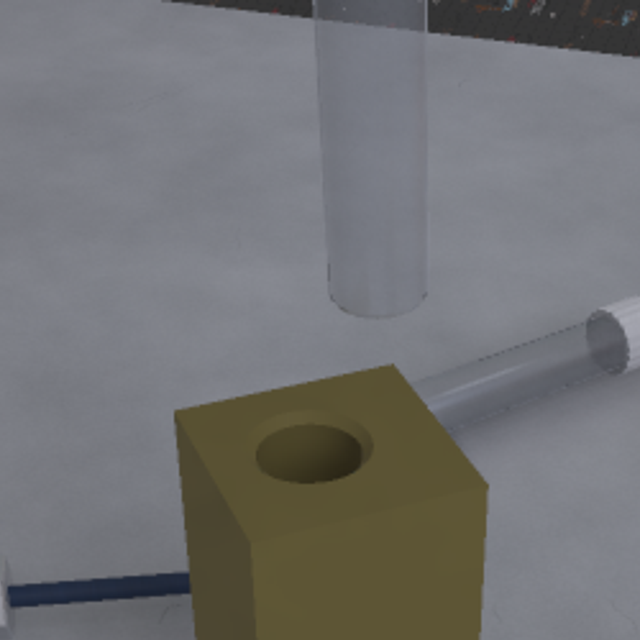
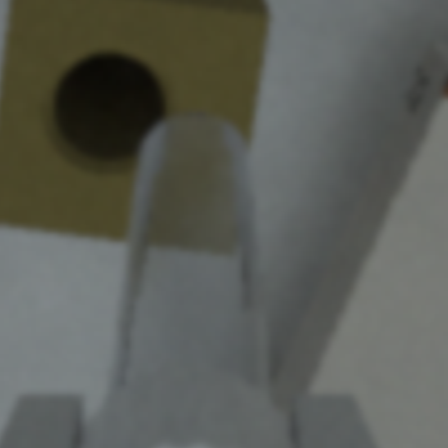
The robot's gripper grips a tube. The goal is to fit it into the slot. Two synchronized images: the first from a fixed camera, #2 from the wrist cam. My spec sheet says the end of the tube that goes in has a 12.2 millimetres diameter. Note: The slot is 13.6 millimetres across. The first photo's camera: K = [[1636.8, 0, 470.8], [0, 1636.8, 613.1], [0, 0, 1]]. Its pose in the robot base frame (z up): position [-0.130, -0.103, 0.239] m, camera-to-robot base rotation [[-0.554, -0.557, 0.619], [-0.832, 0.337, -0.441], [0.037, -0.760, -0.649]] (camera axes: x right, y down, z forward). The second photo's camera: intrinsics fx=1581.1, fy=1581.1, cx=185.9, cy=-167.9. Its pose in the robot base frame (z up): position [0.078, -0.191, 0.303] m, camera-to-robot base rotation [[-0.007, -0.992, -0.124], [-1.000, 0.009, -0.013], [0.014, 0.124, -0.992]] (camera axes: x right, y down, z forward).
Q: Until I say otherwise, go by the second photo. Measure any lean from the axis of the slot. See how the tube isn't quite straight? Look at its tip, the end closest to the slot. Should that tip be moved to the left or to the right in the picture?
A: Left

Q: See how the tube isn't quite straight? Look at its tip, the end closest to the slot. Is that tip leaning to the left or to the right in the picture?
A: Right
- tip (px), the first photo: (378, 295)
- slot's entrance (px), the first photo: (309, 445)
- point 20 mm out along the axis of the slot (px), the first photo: (304, 306)
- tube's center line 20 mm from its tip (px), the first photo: (373, 140)
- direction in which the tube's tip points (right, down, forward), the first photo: [-0.01, 0.75, 0.66]
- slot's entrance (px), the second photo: (108, 109)
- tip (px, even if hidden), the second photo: (194, 164)
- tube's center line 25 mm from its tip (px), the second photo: (192, 254)
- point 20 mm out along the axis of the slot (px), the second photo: (102, 165)
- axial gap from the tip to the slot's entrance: 18.9 mm
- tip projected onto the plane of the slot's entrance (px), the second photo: (191, 112)
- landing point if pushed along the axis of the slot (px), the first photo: (378, 425)
